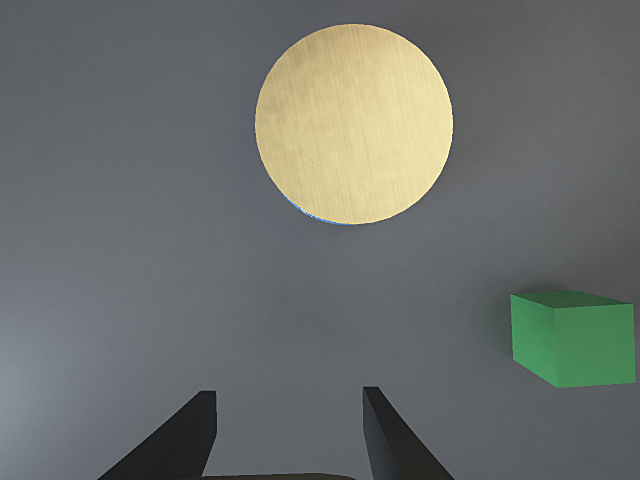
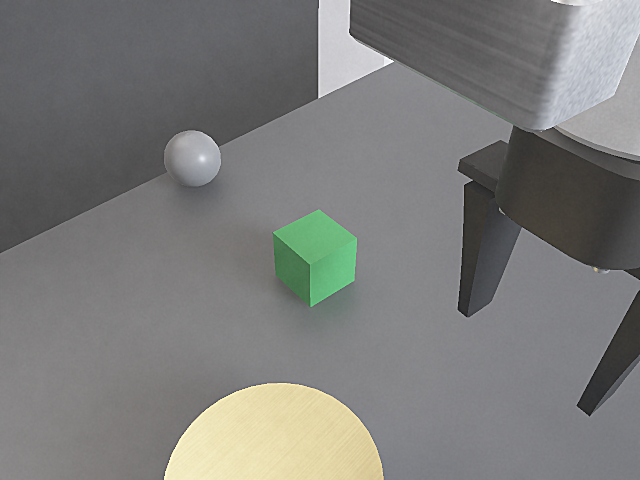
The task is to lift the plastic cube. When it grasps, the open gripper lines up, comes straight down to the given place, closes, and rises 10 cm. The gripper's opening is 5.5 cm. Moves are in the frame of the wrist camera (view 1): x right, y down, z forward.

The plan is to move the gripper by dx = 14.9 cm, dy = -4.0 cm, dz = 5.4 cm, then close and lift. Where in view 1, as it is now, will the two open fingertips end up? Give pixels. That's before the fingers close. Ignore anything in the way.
(531, 287) and (634, 285)

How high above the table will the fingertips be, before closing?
0.5 cm

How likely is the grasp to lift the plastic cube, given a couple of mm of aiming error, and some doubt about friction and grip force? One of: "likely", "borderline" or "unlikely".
unlikely
